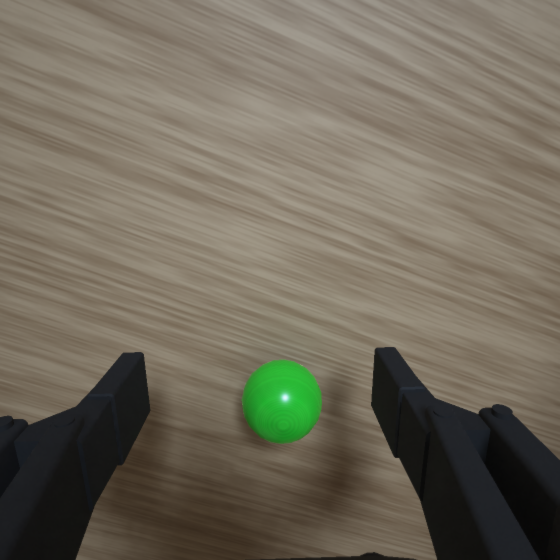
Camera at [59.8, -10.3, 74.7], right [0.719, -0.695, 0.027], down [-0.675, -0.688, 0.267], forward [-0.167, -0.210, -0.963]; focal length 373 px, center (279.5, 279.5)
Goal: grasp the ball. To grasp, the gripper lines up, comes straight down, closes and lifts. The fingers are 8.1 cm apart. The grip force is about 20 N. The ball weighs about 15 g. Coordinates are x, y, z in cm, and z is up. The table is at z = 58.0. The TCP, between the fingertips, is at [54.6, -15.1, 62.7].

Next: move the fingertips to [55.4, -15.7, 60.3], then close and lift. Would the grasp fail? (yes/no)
yes

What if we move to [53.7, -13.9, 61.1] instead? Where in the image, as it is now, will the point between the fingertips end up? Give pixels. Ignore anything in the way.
[222, 353]

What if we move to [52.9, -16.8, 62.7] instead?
[260, 436]

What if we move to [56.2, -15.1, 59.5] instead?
[288, 318]
